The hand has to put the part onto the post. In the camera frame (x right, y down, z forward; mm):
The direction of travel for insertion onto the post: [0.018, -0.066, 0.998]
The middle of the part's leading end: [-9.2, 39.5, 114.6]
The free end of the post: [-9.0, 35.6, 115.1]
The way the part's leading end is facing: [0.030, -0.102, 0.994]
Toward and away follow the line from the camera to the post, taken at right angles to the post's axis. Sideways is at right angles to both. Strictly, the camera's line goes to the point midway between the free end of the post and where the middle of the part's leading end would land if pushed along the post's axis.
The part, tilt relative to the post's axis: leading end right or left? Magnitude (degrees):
0°
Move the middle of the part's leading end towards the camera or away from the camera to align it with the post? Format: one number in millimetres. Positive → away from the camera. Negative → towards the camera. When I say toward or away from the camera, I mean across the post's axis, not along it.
-4
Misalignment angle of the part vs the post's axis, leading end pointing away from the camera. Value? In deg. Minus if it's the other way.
-2
